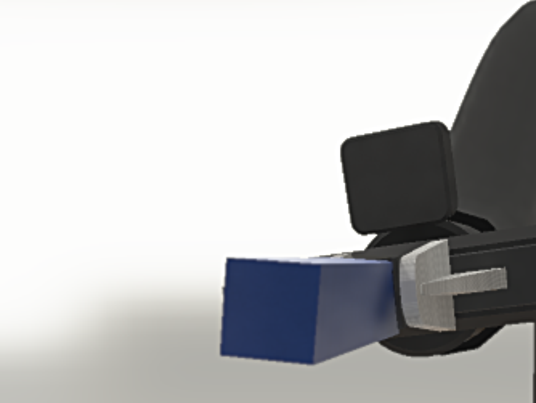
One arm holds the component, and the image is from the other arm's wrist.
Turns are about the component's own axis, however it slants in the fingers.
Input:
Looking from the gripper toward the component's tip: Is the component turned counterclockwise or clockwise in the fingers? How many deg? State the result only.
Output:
Counterclockwise, 11.6°

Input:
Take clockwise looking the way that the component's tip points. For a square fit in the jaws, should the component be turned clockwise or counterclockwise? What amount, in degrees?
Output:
Clockwise, 11.6°

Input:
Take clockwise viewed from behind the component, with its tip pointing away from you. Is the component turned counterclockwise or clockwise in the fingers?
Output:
Counterclockwise

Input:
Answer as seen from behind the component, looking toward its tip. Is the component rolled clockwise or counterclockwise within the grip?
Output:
Counterclockwise
